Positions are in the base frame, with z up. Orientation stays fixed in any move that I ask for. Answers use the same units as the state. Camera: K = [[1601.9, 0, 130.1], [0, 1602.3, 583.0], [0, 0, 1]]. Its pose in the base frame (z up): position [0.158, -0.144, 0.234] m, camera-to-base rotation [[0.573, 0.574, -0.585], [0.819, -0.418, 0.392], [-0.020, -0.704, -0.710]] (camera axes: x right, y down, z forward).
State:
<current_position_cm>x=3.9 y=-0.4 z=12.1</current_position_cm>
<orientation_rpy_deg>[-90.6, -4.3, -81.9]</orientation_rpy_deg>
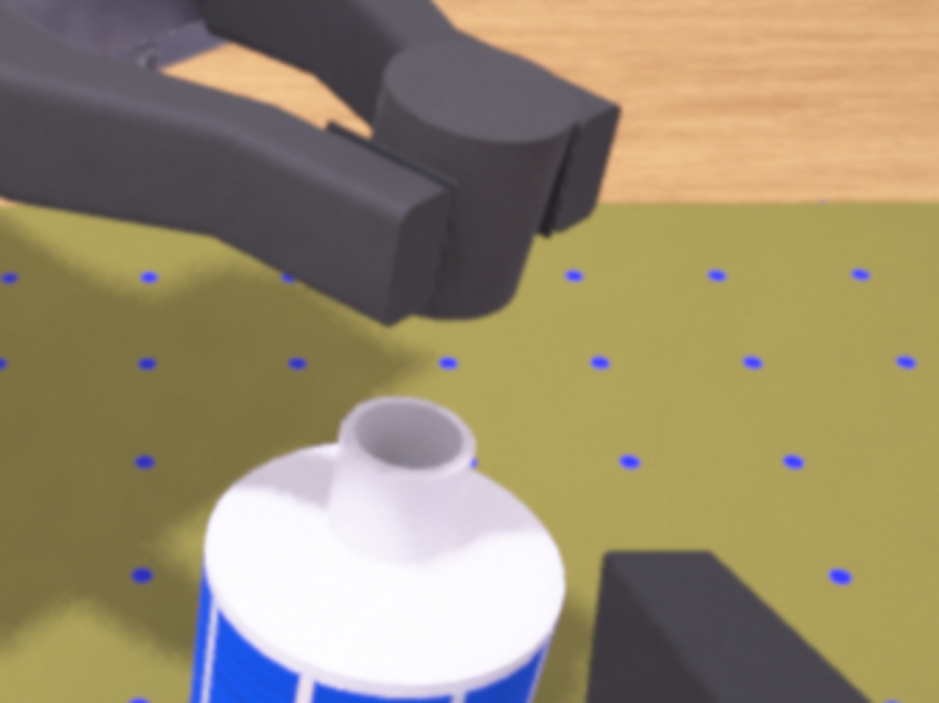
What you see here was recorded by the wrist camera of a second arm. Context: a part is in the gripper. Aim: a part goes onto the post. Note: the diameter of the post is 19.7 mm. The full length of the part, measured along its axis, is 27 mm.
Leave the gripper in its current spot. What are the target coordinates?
x=3.9 y=-0.4 z=12.1
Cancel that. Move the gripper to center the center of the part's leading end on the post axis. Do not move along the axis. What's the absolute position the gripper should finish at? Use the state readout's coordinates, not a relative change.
x=4.1 y=-0.4 z=12.1
